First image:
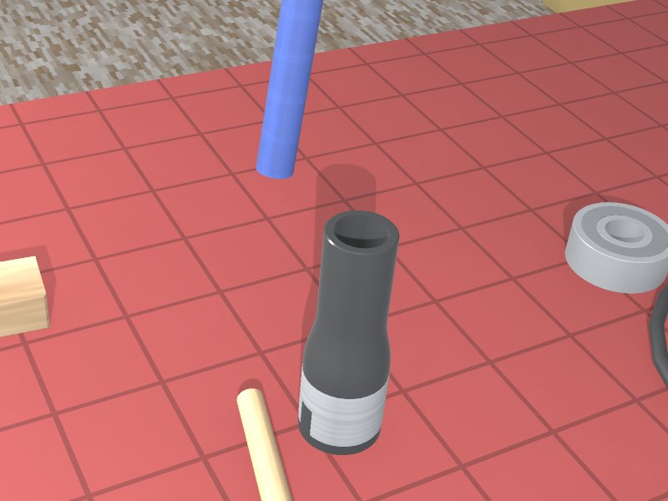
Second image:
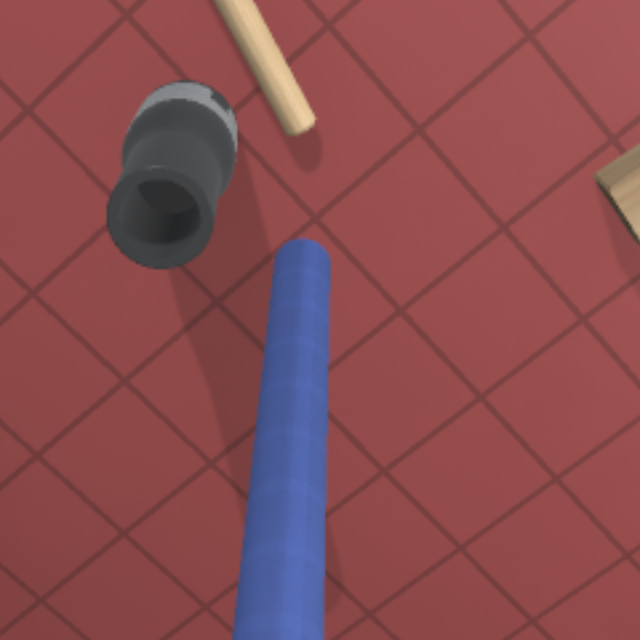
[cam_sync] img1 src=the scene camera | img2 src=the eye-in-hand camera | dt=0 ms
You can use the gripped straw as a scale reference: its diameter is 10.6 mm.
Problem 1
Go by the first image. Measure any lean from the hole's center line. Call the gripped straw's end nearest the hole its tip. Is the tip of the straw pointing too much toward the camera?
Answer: Yes
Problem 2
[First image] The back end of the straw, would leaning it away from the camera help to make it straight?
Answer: No
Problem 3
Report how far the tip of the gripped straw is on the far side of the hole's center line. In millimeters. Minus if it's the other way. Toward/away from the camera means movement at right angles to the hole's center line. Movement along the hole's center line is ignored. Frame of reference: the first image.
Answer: 11.2
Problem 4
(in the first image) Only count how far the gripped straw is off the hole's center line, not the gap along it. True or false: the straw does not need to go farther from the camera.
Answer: True
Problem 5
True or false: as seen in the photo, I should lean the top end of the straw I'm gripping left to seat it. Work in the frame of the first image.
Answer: True
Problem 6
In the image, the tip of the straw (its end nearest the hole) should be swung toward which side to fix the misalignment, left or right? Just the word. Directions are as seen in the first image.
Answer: right
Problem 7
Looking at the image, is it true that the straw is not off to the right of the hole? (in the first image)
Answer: Yes
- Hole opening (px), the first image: [361, 231]
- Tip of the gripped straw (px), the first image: [274, 170]
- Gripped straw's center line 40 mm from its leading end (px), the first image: [297, 32]
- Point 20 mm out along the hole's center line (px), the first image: [368, 170]
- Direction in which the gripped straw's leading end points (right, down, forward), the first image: [-0.17, 0.86, 0.47]
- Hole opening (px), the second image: [160, 218]
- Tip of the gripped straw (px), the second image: [302, 263]
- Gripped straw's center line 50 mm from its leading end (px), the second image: [291, 426]
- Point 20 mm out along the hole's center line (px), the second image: [149, 252]
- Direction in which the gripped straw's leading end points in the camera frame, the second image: [0.06, -0.50, 0.86]
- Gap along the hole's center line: 10.3 mm
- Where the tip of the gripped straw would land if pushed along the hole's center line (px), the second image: [300, 246]
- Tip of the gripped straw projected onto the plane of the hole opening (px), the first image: [273, 200]
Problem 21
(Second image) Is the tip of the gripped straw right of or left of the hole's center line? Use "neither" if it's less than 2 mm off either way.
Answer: Right
